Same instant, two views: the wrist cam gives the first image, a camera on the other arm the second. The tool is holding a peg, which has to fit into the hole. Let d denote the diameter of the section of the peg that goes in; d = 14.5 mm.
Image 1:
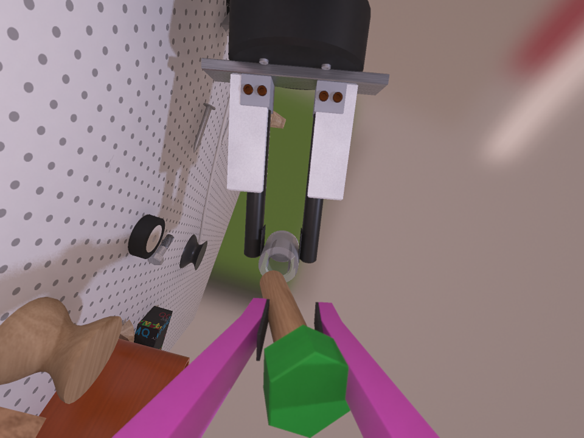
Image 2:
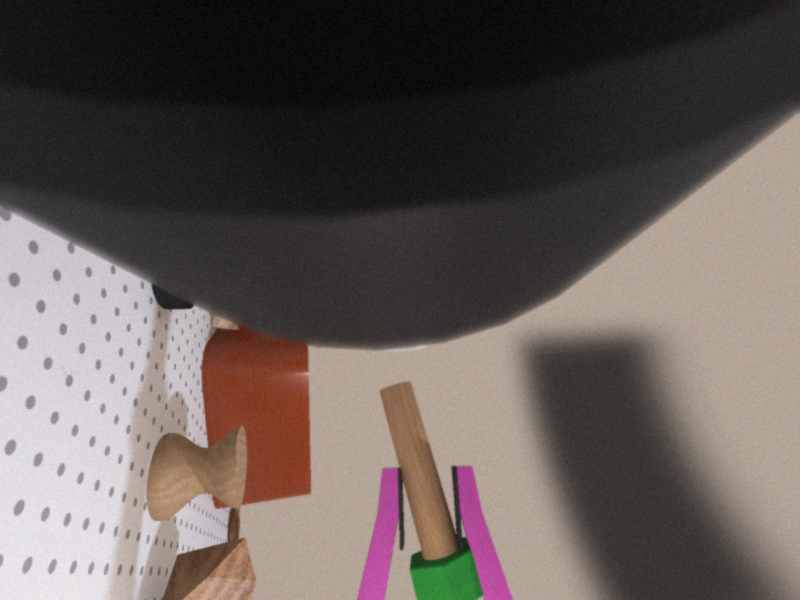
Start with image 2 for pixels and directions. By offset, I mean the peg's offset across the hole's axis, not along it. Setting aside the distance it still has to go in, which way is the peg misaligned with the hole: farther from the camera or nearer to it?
Farther

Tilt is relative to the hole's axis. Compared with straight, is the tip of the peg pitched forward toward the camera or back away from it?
The tip is pitched back away from the camera.

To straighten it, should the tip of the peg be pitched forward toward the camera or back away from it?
The tip should be pitched forward toward the camera.

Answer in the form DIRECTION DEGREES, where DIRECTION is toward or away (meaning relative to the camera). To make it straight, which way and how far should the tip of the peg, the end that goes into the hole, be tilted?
toward 5

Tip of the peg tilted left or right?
Left

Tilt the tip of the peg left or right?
Right

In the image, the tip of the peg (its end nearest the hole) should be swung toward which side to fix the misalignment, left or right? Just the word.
right

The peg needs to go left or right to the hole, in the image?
Right

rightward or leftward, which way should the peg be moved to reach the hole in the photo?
rightward
